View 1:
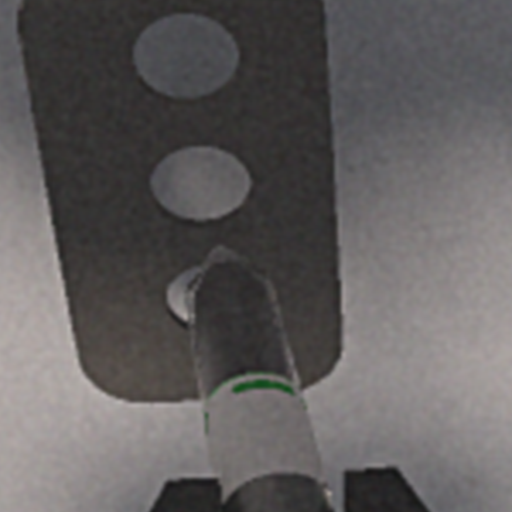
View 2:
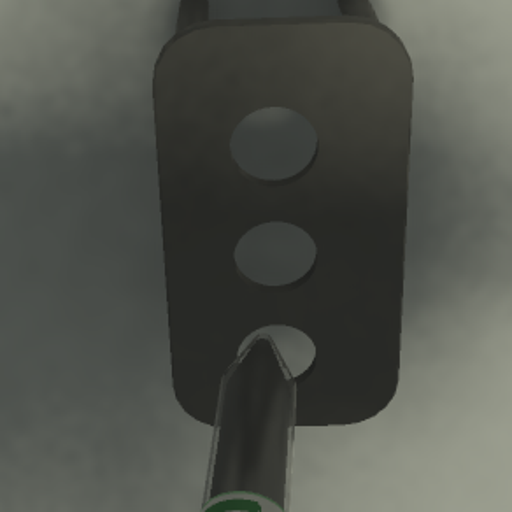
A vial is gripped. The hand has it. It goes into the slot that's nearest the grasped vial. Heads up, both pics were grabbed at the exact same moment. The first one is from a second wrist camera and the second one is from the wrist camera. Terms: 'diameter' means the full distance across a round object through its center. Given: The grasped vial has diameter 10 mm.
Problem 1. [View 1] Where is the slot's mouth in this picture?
x=200, y=188
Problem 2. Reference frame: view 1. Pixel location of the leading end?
x=220, y=255
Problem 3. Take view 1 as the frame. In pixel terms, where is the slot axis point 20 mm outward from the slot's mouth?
x=199, y=283
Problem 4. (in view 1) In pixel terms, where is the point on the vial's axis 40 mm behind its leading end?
x=269, y=481
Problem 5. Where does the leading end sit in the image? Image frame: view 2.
x=263, y=340
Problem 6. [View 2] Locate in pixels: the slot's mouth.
x=275, y=258
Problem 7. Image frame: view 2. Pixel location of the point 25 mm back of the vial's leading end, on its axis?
x=248, y=489
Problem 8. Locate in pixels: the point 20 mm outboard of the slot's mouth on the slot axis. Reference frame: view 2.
x=283, y=339
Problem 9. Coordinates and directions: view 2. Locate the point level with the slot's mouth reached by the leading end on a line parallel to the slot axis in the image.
x=259, y=269
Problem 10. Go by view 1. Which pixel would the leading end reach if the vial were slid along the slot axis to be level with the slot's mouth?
x=219, y=173
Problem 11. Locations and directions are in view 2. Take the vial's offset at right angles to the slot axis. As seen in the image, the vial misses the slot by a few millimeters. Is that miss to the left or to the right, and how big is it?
To the left, 3 mm
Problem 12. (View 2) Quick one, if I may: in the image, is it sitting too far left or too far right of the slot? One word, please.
left
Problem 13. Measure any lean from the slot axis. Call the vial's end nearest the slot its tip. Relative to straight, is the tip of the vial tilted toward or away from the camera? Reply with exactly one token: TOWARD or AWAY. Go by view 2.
TOWARD
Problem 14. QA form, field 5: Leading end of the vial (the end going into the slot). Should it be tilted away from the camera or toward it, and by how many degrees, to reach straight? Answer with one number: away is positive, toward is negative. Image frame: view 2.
4°
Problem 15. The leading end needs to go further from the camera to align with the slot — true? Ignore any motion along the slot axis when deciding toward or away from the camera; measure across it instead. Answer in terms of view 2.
no
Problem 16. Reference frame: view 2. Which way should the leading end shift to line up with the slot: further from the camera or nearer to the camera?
nearer
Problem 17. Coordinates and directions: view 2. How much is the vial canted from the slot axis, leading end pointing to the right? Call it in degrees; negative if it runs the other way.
+7
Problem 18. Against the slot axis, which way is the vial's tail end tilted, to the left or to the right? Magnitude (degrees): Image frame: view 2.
left, 7°
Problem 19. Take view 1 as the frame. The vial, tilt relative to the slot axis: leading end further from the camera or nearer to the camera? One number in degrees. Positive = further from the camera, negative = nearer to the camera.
+5
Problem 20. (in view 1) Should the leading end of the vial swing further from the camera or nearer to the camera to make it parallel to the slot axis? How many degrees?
nearer, 5°
